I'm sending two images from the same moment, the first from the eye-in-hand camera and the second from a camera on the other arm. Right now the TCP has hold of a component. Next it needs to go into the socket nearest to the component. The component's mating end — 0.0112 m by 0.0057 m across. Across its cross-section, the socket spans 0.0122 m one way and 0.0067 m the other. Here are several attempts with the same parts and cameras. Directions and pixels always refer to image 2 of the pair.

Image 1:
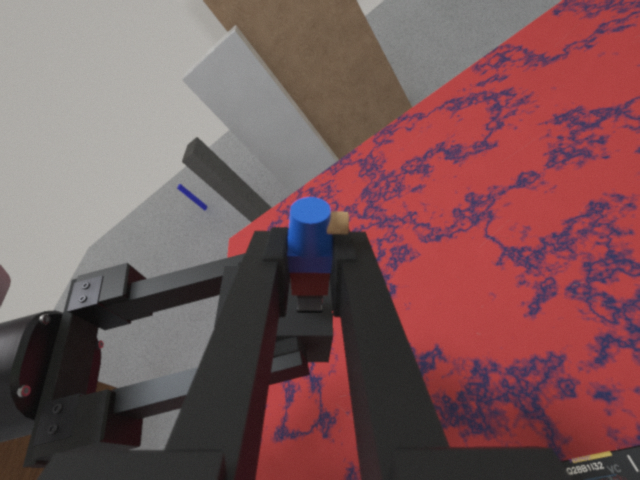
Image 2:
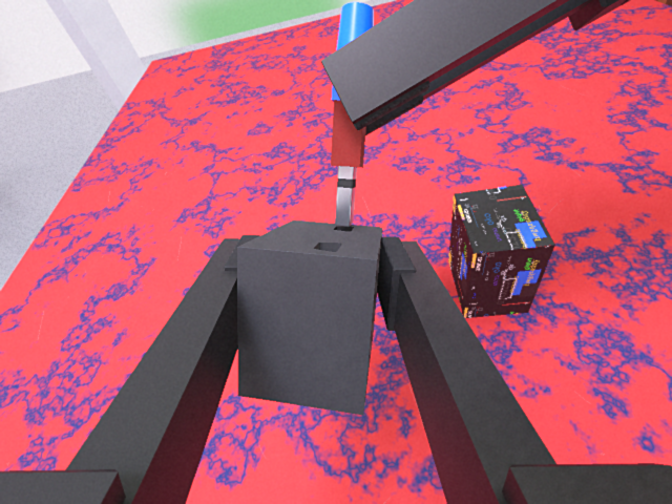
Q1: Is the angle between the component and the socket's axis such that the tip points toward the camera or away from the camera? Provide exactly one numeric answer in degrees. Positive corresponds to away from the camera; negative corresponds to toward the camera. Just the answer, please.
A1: 0
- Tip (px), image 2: (344, 223)
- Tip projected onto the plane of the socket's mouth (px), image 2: (343, 228)

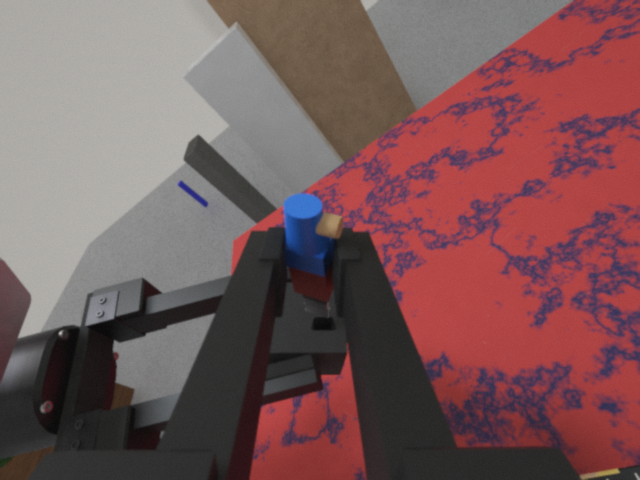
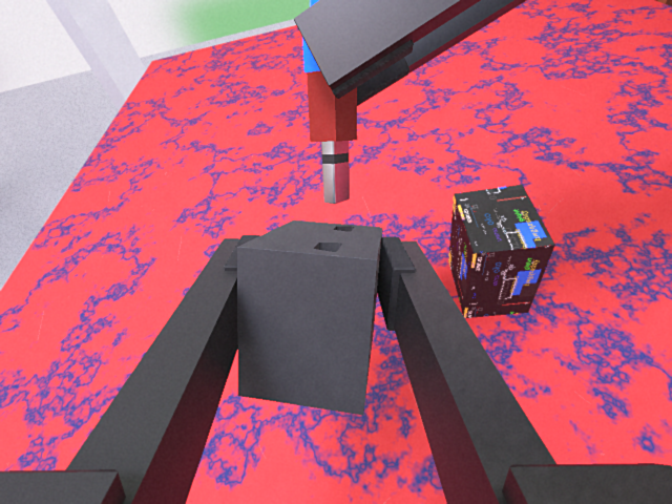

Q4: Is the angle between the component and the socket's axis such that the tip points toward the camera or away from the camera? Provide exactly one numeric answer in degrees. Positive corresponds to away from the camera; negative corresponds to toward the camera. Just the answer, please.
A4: 5
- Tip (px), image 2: (336, 201)
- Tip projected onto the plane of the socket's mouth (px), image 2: (334, 228)

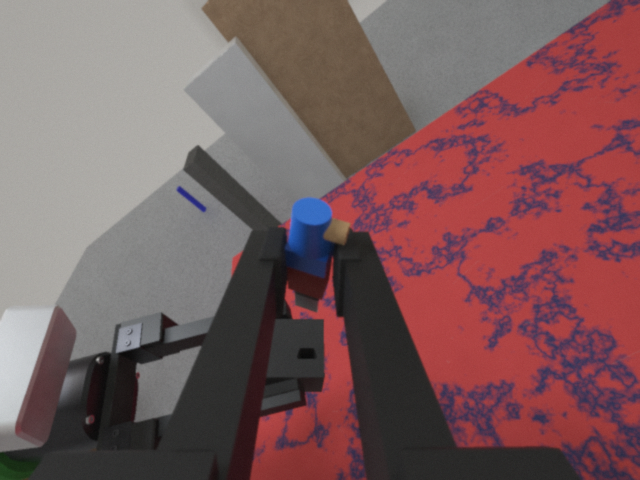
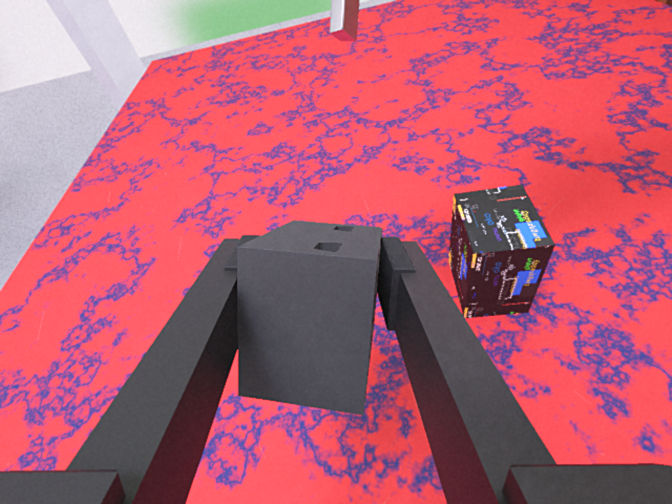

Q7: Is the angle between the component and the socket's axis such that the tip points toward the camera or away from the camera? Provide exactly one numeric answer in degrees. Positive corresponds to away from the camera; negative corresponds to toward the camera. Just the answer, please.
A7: -1
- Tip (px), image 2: (342, 36)
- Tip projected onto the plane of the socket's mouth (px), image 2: (331, 227)

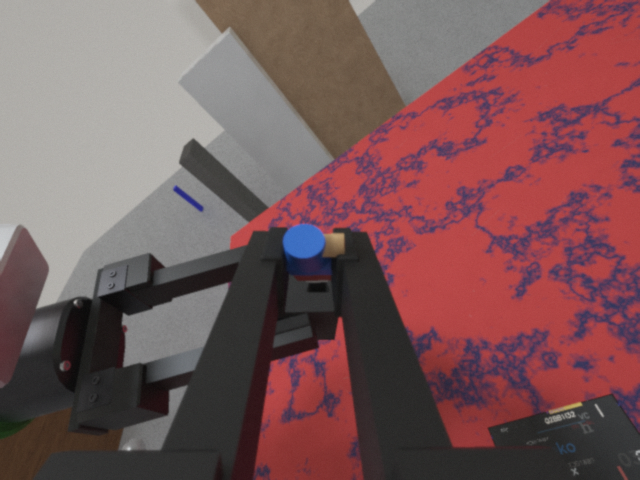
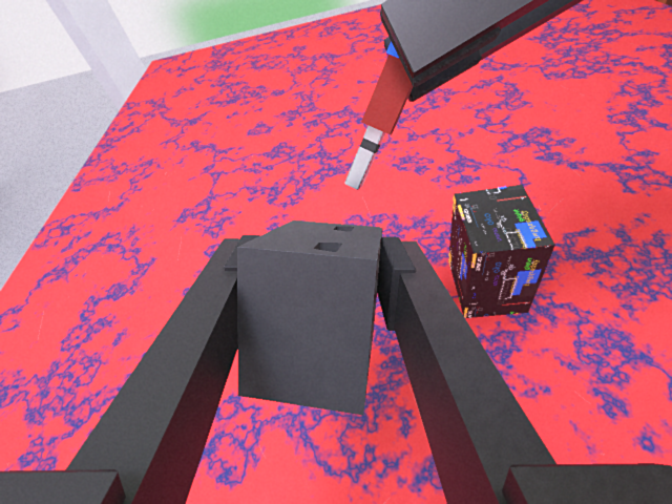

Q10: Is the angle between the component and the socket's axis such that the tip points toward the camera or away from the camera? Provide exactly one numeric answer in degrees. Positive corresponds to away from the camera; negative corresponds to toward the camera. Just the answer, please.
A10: 8
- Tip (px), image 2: (353, 185)
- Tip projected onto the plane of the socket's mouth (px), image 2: (350, 229)

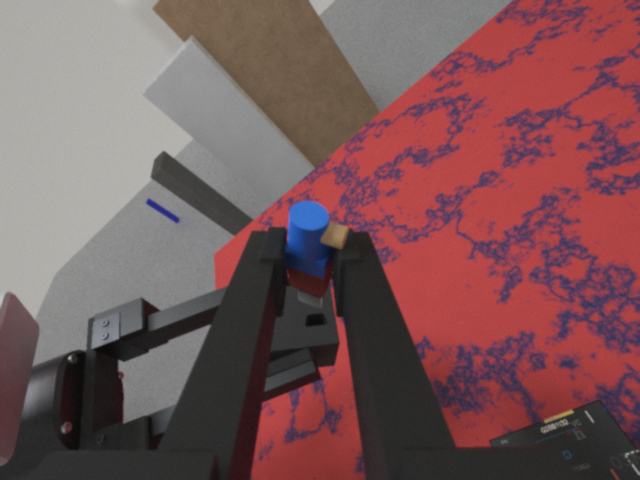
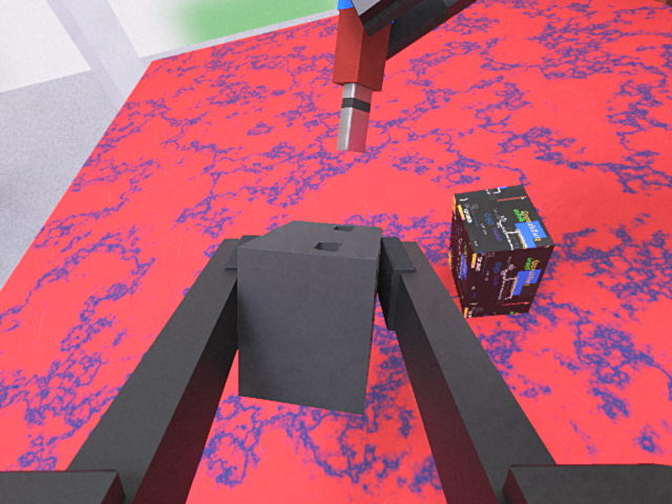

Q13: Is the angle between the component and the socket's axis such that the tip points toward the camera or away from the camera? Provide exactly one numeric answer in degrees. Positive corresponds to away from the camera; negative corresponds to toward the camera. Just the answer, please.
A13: 2
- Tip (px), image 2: (349, 151)
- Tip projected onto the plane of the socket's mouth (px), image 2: (344, 229)
